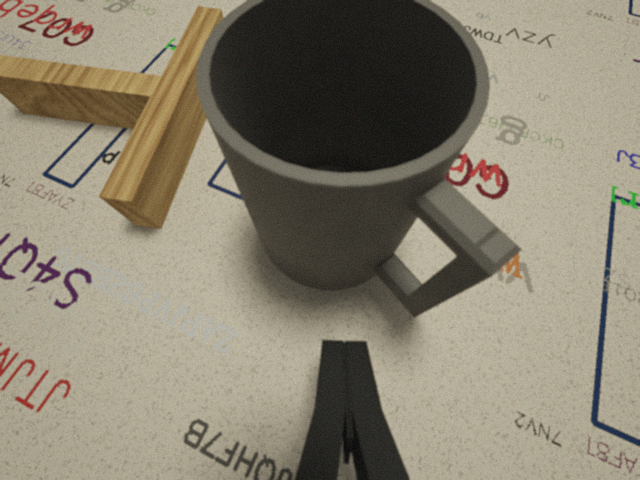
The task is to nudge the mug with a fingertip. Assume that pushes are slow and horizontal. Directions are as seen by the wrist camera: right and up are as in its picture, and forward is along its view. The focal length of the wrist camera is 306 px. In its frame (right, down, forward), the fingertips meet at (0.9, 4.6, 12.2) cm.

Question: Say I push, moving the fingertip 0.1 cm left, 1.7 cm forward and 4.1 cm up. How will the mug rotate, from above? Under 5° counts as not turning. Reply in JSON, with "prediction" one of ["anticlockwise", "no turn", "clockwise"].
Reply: {"prediction": "no turn"}

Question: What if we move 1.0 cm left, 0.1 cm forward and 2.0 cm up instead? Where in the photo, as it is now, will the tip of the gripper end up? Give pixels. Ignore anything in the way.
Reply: (318, 302)

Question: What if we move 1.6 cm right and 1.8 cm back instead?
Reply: (392, 374)

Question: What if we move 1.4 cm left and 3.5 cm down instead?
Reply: (308, 443)
